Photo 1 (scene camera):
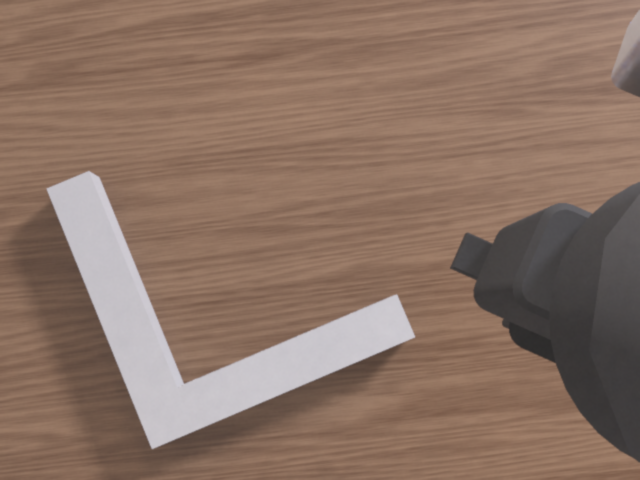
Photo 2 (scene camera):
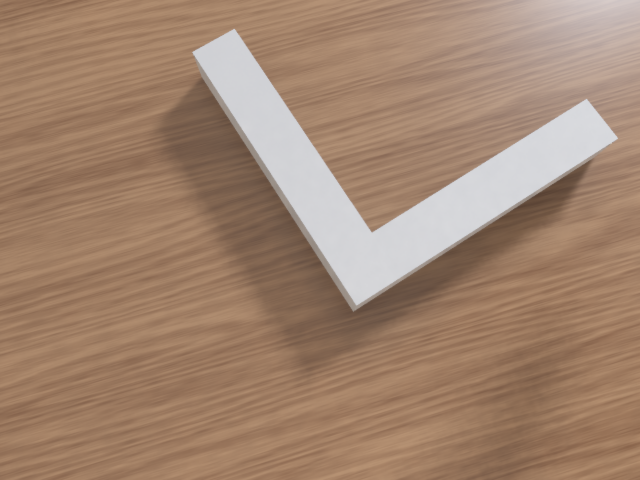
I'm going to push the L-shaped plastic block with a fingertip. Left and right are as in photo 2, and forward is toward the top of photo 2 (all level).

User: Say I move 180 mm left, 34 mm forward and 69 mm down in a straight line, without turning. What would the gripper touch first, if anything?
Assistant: Nothing
